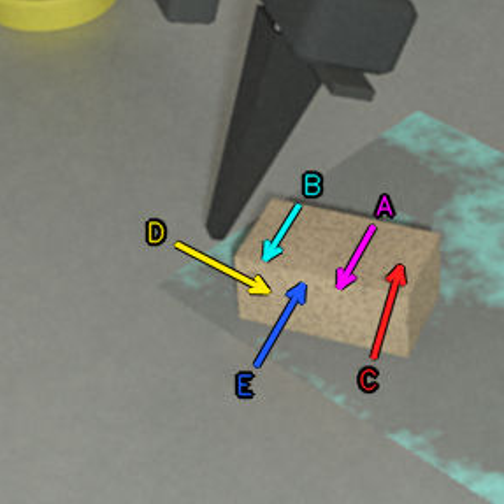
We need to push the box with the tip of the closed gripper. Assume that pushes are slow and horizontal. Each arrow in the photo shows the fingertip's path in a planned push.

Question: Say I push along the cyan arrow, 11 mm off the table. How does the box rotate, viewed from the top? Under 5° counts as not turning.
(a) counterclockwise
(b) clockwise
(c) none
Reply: a
